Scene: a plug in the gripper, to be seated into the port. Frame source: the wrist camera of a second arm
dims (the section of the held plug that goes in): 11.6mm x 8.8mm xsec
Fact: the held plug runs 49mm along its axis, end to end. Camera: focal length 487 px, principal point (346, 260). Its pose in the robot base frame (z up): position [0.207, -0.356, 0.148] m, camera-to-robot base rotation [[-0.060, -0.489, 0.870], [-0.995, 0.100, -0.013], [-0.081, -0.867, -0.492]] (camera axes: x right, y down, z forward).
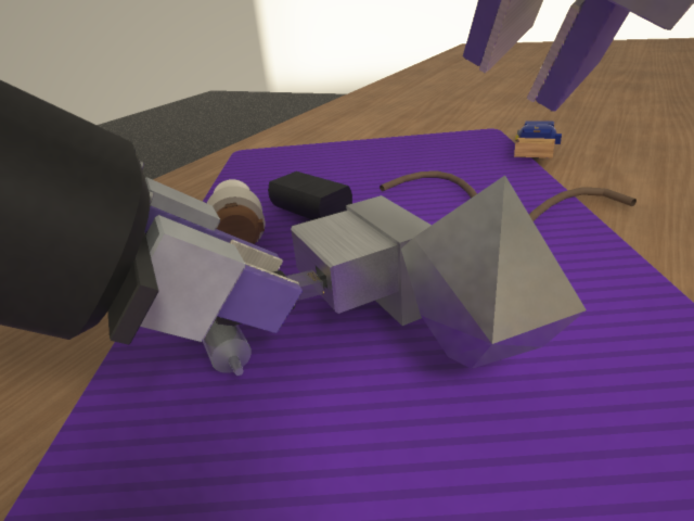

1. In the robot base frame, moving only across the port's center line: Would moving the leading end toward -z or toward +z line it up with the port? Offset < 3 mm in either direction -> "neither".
neither

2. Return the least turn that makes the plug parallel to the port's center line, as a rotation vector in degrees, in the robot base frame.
[-5, -2, -1]

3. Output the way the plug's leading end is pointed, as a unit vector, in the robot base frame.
[0.42, -0.90, -0.10]

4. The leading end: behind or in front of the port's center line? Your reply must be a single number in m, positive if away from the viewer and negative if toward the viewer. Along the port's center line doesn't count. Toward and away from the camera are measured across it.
0.0014
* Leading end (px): (318, 281)
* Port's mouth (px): (321, 276)
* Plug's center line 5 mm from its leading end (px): (308, 284)
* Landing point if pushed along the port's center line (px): (321, 280)
